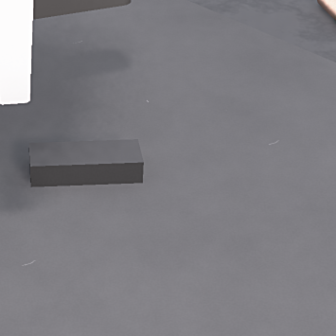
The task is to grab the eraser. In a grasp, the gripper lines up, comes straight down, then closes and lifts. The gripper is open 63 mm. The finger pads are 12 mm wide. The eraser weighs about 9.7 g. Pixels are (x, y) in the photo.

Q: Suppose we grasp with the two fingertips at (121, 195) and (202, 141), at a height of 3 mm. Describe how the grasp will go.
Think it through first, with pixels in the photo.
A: Way in: clear.
The fingers overlap it by 8 mm from their tips.
They only catch its edge, so the first finger pushes it aside.
Answer: A finger catches its edge, and pushes it aside.
